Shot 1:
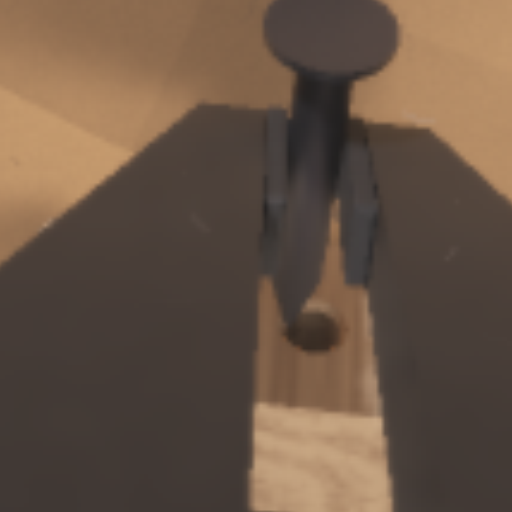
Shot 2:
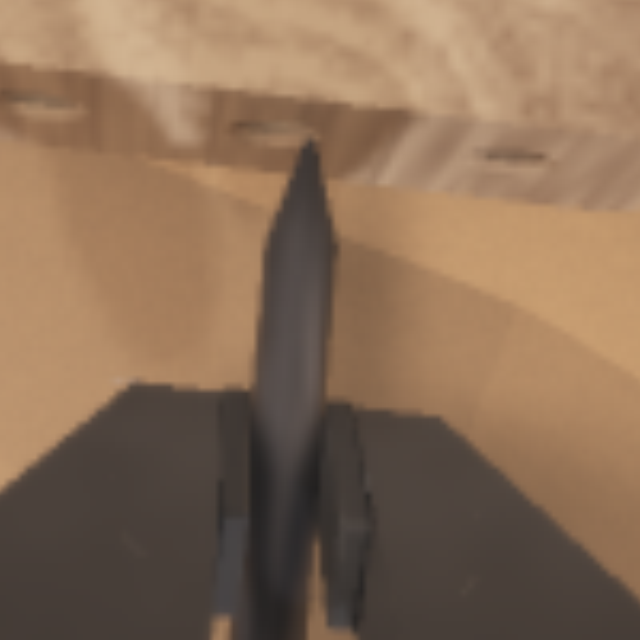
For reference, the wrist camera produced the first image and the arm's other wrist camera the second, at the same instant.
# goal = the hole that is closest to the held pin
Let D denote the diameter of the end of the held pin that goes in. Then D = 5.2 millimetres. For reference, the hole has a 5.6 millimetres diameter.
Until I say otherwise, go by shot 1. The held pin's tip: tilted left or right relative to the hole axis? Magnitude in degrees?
0 degrees
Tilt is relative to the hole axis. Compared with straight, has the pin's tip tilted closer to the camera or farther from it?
Farther from the camera.
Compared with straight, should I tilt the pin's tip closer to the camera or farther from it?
Closer to the camera.
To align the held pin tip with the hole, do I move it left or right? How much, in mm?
right, 2.5 mm
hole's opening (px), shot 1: (313, 326)
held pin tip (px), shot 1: (287, 323)
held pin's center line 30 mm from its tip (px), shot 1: (319, 108)
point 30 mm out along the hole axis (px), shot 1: (352, 93)
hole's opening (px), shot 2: (274, 134)
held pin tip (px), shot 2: (310, 140)
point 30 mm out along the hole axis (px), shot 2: (229, 562)
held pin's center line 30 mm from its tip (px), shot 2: (273, 566)
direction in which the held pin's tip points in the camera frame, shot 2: [0.09, -0.94, 0.34]
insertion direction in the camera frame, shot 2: [0.10, -0.96, 0.25]
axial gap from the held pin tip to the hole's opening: 0.2 mm
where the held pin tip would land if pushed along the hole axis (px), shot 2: (310, 137)
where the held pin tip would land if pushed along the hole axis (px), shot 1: (287, 324)
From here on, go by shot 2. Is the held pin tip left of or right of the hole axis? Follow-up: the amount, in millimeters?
right, 2.6 mm
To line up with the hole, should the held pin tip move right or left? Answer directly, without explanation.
left
